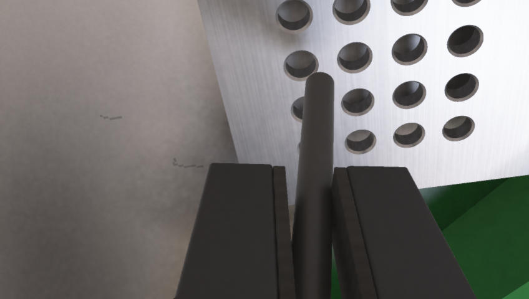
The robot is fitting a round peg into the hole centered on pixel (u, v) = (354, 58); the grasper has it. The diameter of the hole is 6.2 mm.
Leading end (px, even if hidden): [320, 82]
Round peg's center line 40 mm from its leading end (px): [311, 247]
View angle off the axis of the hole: 31 degrees
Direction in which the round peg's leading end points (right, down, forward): [0.10, -0.65, 0.76]
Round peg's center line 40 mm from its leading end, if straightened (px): [348, 242]

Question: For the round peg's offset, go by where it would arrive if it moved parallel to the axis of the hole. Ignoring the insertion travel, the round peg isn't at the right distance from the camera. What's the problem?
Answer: It's too close to the camera.
